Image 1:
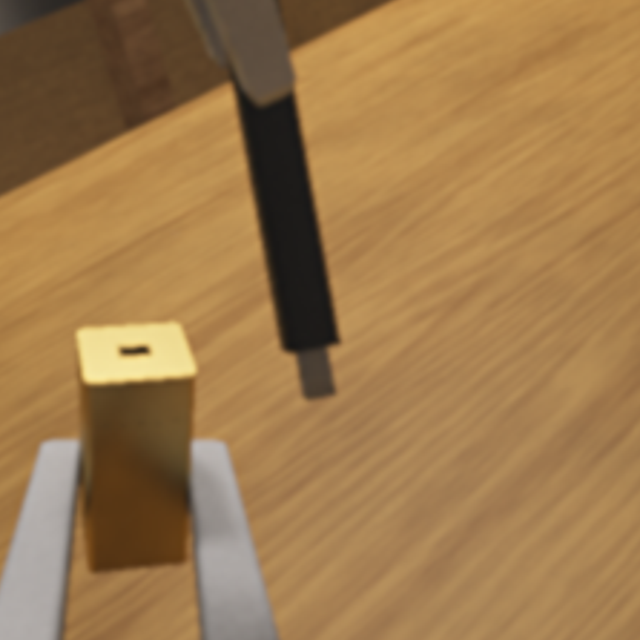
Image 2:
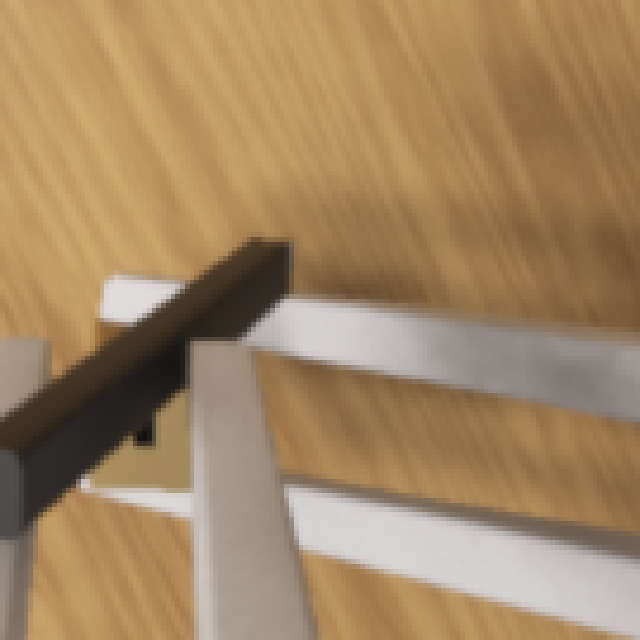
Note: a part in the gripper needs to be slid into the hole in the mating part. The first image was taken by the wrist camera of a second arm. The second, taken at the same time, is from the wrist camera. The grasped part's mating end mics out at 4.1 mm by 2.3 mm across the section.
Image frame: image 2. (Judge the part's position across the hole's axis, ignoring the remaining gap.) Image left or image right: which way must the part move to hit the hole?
Image left

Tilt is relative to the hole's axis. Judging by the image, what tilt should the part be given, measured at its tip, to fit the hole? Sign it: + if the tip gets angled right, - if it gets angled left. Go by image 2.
-24°

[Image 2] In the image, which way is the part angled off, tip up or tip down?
Tip up

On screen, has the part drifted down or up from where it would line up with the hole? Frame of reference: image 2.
Up

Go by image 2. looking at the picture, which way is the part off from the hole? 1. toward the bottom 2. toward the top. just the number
2

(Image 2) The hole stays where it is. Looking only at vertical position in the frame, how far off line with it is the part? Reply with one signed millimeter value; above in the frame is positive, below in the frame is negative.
+22 mm
